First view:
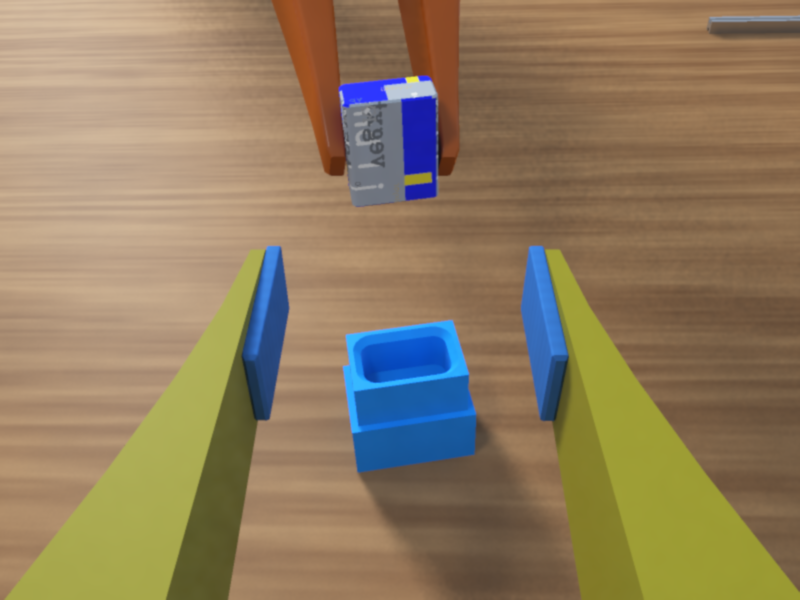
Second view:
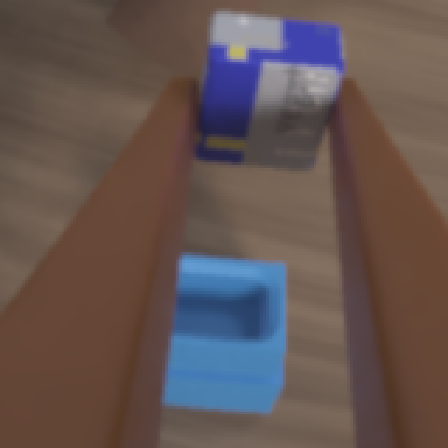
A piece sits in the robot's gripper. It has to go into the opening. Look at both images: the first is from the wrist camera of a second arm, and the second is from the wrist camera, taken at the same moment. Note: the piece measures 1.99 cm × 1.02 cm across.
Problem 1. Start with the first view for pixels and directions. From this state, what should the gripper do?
It's lined up and straight, so guide it straight in.
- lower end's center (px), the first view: (393, 191)
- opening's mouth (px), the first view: (405, 354)
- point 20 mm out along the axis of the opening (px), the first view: (402, 301)
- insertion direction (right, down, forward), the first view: [0.04, 0.74, 0.67]
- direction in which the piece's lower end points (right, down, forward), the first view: [0.04, 0.74, 0.67]
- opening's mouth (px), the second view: (212, 300)
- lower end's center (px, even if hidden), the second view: (254, 144)
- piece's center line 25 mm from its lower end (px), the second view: (277, 41)
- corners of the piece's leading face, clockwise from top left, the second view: (199, 116), (309, 128), (310, 171), (195, 160)
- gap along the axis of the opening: 56 mm
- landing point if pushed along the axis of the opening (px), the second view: (217, 295)
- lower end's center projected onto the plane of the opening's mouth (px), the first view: (402, 357)
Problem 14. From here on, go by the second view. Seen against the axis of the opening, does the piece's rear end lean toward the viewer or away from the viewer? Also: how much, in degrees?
0 degrees
